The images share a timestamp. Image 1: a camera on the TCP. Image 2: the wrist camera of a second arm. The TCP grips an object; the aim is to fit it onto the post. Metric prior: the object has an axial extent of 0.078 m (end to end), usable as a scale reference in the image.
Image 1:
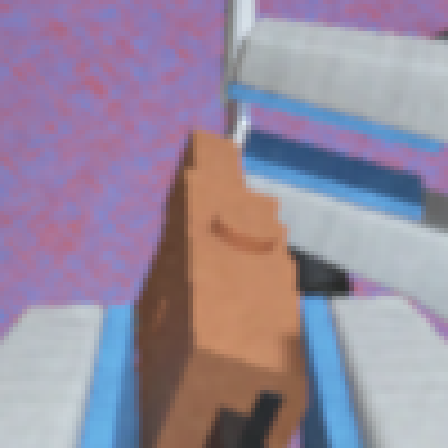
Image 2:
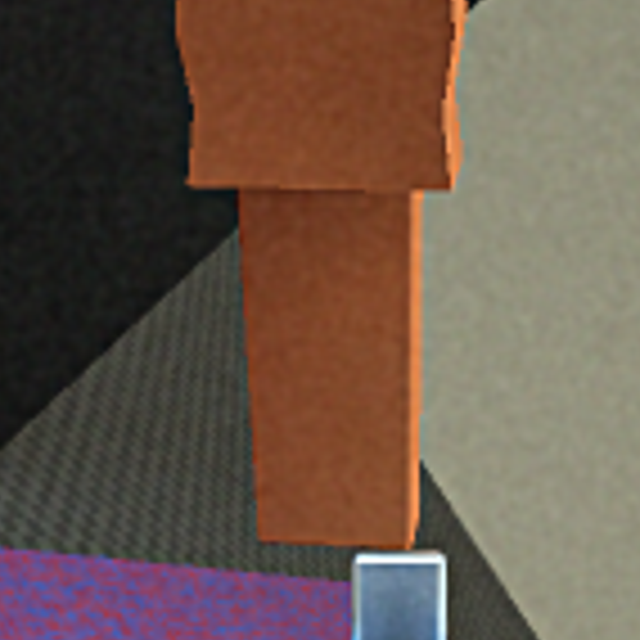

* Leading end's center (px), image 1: [200, 175]
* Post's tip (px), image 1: [236, 147]
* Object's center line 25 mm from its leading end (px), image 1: [206, 255]
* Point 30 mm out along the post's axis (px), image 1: [234, 238]
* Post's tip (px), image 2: [398, 553]
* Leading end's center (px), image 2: [340, 529]
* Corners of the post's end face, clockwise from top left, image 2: [357, 550], [440, 550], [440, 555], [357, 555]
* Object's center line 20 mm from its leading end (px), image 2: [333, 244]
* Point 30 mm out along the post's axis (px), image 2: [398, 80]
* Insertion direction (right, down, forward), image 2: [0.00, 0.88, 0.47]
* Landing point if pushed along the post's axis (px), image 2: [340, 533]
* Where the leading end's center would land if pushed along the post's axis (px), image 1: [200, 174]
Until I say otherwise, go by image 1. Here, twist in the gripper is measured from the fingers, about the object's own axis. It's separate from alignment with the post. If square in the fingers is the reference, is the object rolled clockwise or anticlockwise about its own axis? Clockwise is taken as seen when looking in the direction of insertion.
Clockwise
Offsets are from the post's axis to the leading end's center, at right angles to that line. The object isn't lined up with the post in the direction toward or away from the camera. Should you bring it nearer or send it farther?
Nearer
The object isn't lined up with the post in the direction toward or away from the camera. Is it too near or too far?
Too far
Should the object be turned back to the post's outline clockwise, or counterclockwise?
counterclockwise
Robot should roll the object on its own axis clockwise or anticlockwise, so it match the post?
anticlockwise
